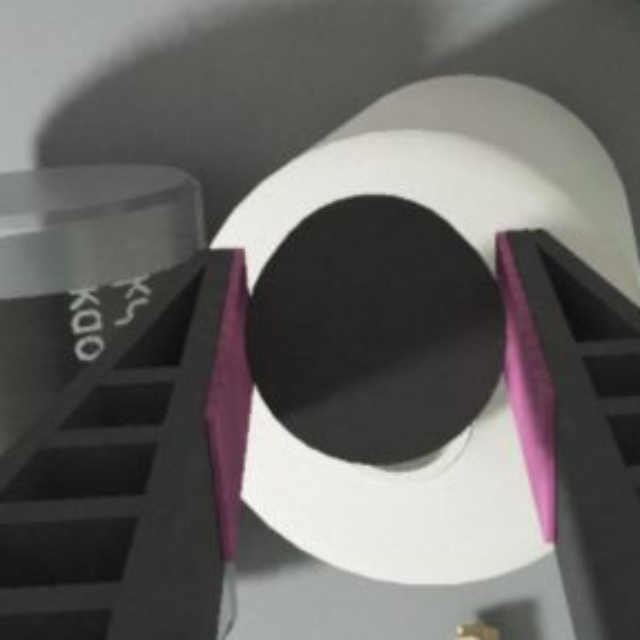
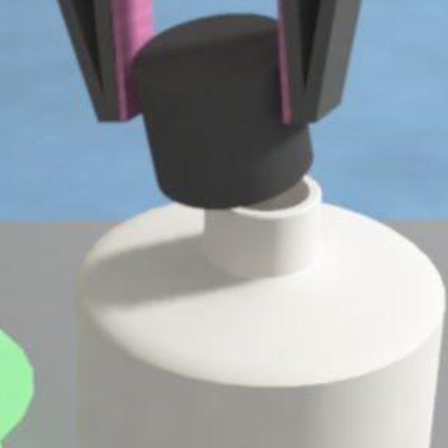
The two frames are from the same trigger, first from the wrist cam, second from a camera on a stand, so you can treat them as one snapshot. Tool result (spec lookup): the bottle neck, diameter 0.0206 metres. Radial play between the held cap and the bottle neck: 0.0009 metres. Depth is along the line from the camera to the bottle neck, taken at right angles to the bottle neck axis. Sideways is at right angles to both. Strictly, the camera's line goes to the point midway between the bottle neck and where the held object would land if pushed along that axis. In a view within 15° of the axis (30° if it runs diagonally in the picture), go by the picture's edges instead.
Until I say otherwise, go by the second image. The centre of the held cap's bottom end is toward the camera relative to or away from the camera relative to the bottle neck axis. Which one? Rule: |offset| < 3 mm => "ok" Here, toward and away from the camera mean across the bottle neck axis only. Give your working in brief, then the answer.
The second image: leading end at [234, 167], bottle neck at [262, 188]
The first image: leading end at [373, 306], bottle neck at [394, 410]
Let g be the gap along the axis, d the offset away from the second image's camera, and s the offset to the right in the second image
s ≈ -4.9 mm
In the second image it looks 3.4 mm out along the axis: 0.89 g + 0.46 d = 3.4
In the first image it looks -6.9 mm across the axis (right is positive): 0.65 d - 0.76 s = -6.9
Solving: g = 12.3 mm, d = -16.3 mm
=> toward

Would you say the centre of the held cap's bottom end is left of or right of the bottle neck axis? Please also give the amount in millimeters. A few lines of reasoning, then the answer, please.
Leading end at [234, 167], bottle neck at [262, 188]
Gap along the axis ≈ 12.4 mm
Pushed straight on, it lands at [232, 232]
Its miss has a component of 28.5 px left
Scale that way ≈ 5.76 px/mm
Offset = 28.5 / 5.76 = 4.9 mm
=> left, 4.9 mm

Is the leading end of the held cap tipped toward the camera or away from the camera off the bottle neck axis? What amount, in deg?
away, 4°
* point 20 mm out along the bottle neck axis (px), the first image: [370, 469]
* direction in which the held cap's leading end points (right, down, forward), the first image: [0.01, -0.06, 1.00]
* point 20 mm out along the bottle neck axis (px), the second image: [267, 86]
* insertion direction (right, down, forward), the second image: [0.00, 0.87, 0.49]
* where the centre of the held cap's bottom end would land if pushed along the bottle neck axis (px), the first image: [388, 281]

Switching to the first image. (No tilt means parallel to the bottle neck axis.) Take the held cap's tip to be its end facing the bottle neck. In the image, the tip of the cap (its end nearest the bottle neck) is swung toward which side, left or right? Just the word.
left
